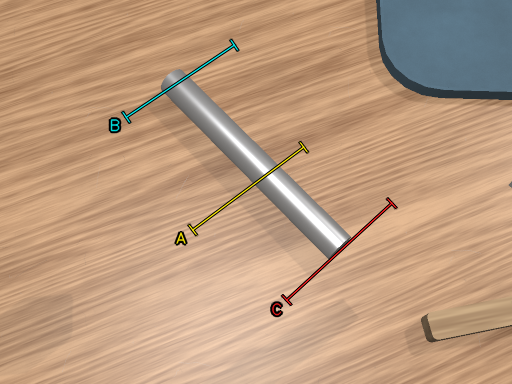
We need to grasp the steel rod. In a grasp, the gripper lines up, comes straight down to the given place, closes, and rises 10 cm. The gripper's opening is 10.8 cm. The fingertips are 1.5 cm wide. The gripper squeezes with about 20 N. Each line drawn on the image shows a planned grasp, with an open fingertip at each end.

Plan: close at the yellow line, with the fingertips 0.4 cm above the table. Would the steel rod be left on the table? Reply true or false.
false
